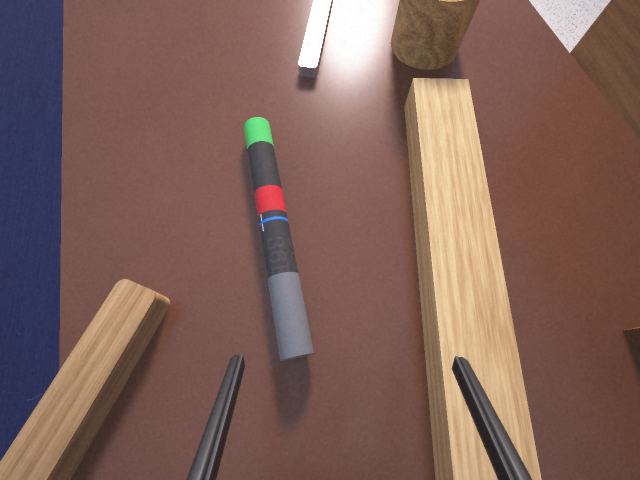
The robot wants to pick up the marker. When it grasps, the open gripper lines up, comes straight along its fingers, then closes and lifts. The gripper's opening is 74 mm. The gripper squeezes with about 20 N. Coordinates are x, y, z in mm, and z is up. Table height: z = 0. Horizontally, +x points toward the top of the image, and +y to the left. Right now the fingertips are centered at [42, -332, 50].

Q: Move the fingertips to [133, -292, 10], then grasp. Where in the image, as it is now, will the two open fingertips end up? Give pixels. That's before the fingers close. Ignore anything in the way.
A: [201, 192] and [331, 193]

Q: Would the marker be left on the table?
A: No.
